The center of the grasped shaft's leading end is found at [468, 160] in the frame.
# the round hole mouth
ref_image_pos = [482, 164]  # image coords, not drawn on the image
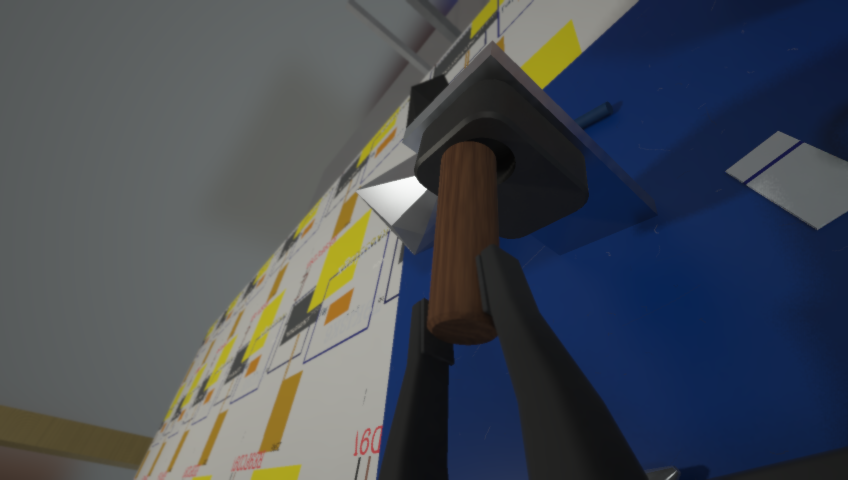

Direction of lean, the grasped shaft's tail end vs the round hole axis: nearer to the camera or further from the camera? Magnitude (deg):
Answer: Nearer, 1°

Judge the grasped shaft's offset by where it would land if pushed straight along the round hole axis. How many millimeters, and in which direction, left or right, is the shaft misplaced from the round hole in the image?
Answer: 4.7 mm, left

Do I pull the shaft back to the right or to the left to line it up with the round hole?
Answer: right

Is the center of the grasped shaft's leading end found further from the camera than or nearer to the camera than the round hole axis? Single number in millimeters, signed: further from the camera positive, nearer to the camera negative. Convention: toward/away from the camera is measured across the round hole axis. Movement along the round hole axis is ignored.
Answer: -1.5

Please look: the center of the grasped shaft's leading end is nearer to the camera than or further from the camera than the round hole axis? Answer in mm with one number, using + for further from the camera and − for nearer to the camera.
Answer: -1.5

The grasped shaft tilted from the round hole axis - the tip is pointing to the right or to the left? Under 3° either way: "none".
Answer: Left

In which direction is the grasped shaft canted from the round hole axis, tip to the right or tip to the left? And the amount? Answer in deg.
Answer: Left, 4°

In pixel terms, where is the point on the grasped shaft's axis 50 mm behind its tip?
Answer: [465, 293]

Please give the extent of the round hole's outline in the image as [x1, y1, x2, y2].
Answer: [449, 137, 515, 187]

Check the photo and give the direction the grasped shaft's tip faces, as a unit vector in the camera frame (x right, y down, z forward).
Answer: [0.09, -0.81, 0.58]

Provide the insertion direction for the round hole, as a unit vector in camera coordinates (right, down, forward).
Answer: [0.16, -0.81, 0.56]

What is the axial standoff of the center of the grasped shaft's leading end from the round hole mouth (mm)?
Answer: 0.7 mm

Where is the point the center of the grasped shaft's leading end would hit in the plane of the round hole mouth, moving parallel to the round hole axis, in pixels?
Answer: [468, 159]

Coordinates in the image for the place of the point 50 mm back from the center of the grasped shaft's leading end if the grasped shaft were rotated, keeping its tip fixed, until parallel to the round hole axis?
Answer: [450, 292]

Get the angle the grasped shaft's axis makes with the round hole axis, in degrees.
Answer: 4°
